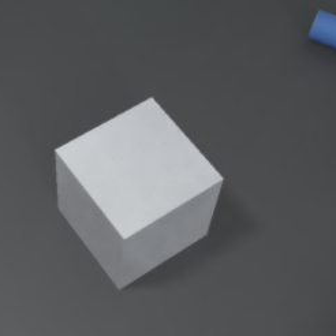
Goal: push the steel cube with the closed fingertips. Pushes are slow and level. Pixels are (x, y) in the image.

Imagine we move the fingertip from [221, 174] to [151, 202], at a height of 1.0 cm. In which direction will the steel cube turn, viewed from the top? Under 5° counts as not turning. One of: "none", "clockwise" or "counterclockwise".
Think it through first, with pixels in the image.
In the image, it goes mostly left.
The center of mass is at [135, 194]. Projected to the push's height, it's at [133, 210].
The push's line passes through the center of mass.
Pushing left, through the center of mass, slides it with almost no turn.
Answer: none
